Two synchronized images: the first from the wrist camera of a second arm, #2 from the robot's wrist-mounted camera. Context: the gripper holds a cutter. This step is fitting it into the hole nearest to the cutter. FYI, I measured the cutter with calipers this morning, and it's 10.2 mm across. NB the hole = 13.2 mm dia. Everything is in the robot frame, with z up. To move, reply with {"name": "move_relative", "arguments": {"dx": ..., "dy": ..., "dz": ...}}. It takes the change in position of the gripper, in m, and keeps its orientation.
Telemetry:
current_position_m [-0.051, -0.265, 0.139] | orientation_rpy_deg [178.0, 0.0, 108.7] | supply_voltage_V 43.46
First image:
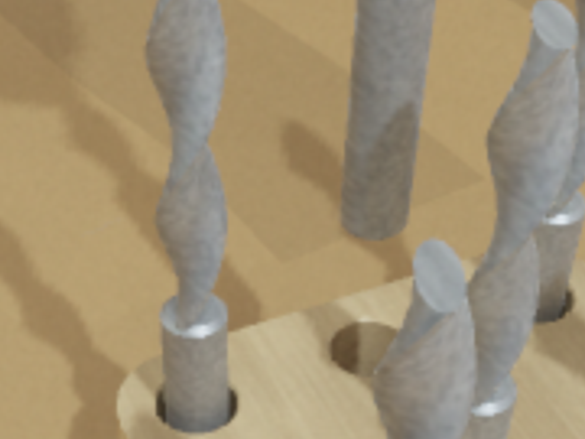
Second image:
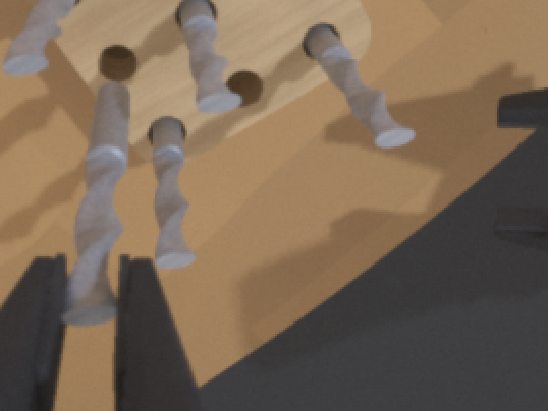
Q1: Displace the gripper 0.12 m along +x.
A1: {"name": "move_relative", "arguments": {"dx": 0.120, "dy": 0.000, "dz": 0.000}}
